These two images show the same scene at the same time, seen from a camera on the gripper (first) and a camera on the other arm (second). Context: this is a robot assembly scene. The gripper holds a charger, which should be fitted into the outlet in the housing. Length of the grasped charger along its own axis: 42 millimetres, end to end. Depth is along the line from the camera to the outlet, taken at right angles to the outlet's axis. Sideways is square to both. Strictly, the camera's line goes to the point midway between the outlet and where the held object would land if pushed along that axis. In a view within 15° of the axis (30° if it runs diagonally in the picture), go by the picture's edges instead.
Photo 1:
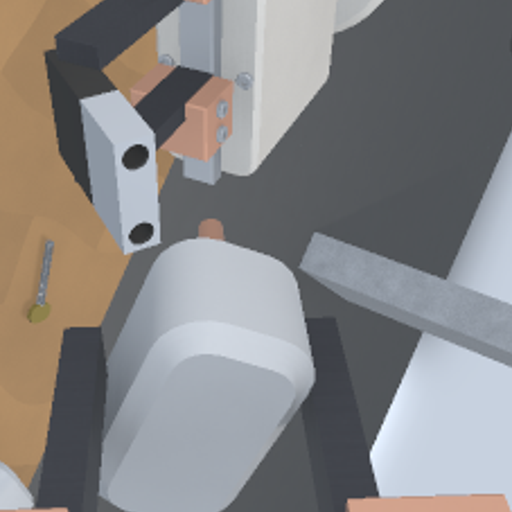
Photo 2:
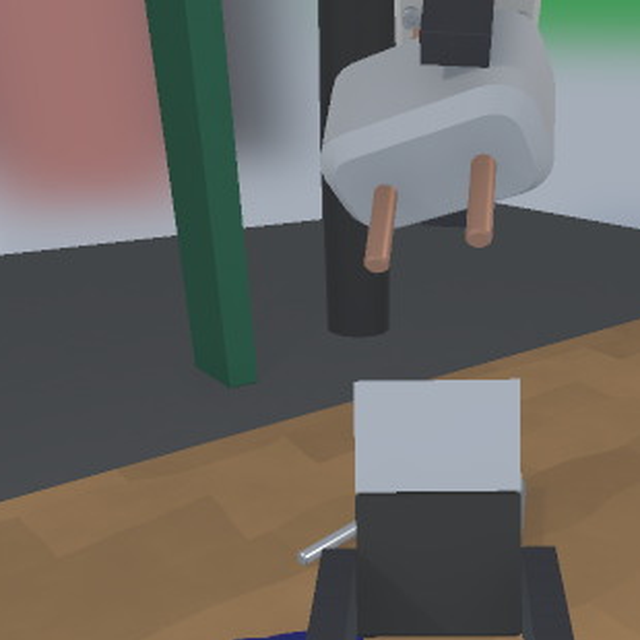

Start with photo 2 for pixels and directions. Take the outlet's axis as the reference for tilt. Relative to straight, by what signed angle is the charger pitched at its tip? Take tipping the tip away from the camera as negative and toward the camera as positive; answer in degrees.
+25°

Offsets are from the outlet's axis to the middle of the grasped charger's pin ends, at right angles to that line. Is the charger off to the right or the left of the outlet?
It's off to the left.

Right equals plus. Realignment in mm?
1.6 mm

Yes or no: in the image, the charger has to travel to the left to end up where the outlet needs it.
No

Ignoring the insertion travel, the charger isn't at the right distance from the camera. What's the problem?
It's too close to the camera.

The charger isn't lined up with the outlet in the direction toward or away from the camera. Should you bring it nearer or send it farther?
Farther

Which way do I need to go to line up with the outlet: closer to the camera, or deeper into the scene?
Deeper into the scene.

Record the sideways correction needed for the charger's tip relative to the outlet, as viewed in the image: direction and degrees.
Right, 5°
